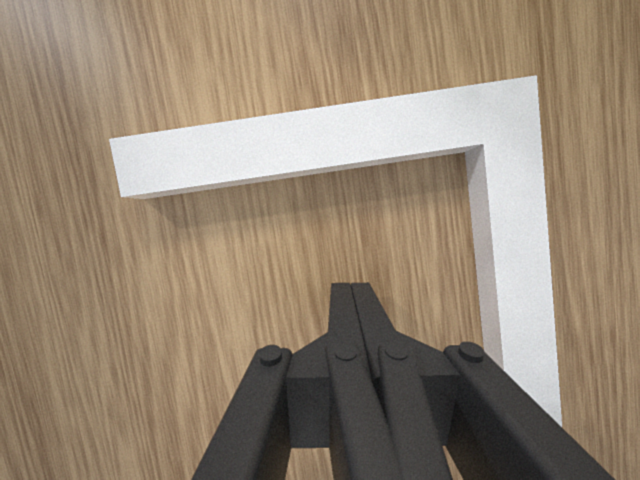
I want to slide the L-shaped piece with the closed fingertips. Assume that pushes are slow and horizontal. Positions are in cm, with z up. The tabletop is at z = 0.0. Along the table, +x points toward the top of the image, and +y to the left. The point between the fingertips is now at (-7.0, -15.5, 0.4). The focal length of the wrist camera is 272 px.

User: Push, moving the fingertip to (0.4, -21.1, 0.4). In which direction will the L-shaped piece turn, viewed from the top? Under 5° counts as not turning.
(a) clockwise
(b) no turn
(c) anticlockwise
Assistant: b
